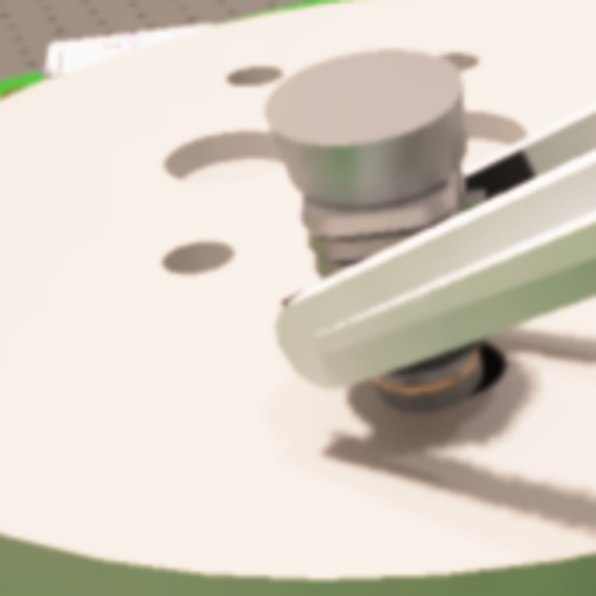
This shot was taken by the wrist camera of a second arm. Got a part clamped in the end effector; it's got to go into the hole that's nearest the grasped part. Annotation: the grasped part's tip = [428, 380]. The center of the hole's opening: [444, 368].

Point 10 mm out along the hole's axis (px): [436, 315]
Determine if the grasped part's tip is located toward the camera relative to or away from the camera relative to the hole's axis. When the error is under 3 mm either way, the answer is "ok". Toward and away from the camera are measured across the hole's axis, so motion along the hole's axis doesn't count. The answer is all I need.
Toward
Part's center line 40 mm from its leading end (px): [377, 157]
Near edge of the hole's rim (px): [449, 400]
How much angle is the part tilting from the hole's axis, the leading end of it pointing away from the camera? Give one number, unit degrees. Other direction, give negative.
5
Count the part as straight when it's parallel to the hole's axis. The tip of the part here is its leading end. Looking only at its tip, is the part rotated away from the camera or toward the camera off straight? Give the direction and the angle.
Away from the camera, 5°
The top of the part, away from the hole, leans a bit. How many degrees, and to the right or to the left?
3° to the left
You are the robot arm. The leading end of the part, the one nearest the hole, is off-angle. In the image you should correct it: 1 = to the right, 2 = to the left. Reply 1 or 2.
2
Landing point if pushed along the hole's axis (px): [429, 386]
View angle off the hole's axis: 60°
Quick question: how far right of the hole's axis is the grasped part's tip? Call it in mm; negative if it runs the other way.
-3
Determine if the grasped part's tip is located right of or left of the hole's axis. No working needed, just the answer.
Left
